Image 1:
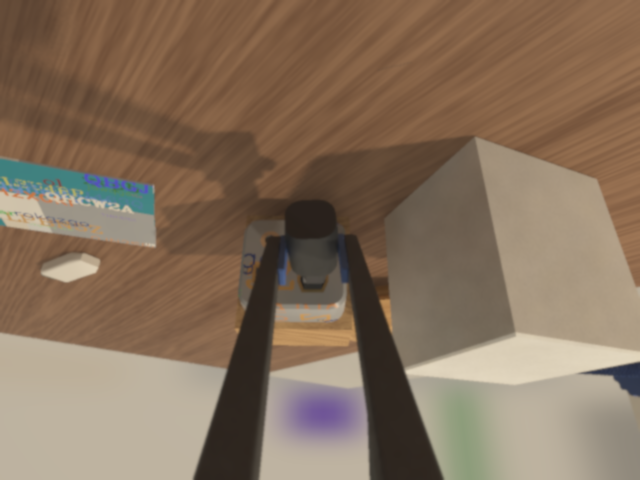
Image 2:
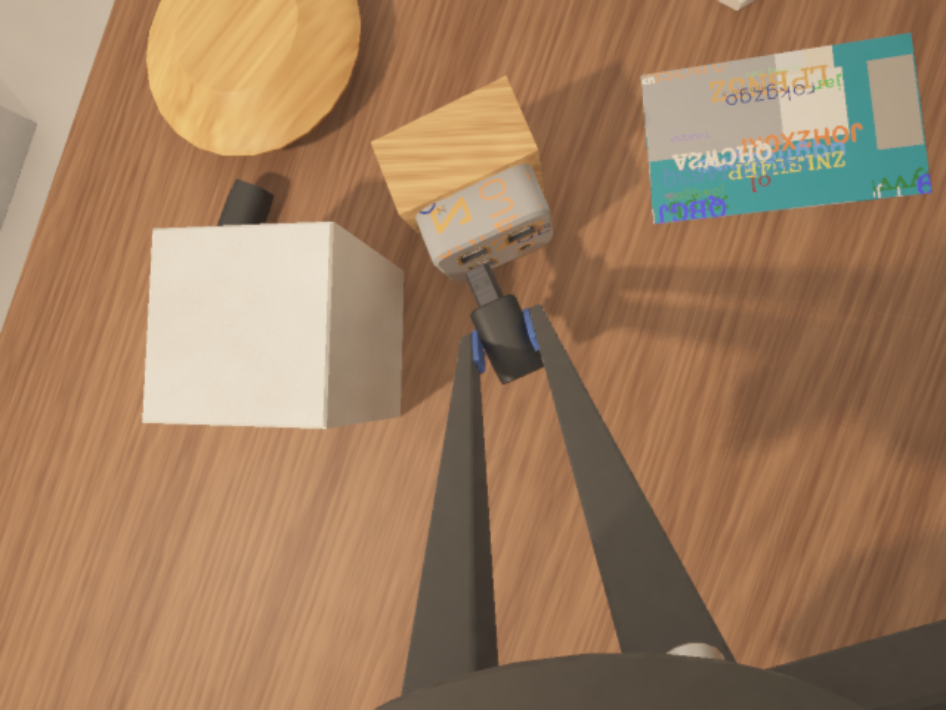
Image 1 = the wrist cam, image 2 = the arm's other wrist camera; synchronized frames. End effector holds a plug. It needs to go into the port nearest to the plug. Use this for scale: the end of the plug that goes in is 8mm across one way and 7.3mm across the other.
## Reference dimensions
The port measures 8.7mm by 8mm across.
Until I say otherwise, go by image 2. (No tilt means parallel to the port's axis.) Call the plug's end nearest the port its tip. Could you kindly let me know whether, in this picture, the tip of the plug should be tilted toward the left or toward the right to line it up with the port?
The tip should be tilted toward the right.

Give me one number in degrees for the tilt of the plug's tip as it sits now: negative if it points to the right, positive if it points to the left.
+2°

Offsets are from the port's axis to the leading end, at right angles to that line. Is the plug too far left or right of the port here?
left

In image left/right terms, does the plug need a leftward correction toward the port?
No
